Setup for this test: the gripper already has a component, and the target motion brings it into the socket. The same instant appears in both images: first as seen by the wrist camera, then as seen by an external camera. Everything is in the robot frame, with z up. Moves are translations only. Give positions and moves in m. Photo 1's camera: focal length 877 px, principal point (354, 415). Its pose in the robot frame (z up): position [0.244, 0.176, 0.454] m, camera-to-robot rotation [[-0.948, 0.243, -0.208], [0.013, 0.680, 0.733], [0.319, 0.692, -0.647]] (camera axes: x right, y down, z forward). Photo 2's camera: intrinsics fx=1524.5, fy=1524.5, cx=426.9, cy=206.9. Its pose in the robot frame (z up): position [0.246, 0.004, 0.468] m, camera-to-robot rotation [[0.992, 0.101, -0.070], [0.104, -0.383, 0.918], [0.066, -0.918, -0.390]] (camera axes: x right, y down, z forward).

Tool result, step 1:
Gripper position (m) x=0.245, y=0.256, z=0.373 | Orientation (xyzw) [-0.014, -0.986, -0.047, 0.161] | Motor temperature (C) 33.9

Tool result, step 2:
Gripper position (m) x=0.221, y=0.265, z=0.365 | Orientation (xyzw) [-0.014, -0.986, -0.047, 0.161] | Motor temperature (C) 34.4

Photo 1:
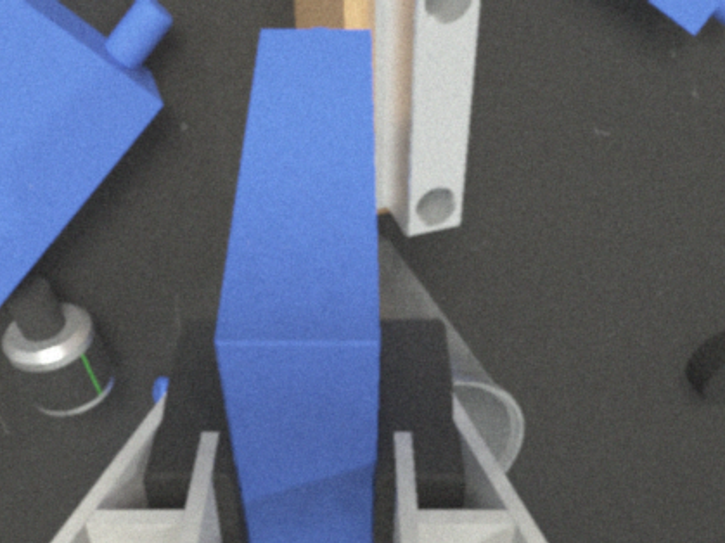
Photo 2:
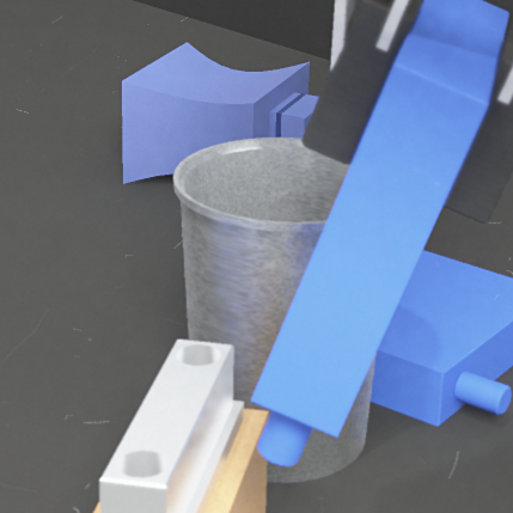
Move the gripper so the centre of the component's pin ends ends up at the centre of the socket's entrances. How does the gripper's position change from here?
x=-0.024, y=-0.004, z=-0.002

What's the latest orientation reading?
[-0.014, -0.986, -0.047, 0.161]

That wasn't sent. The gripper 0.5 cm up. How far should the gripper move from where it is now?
x=0.000, y=0.000, z=0.005

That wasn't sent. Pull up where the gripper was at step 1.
x=0.245, y=0.256, z=0.373
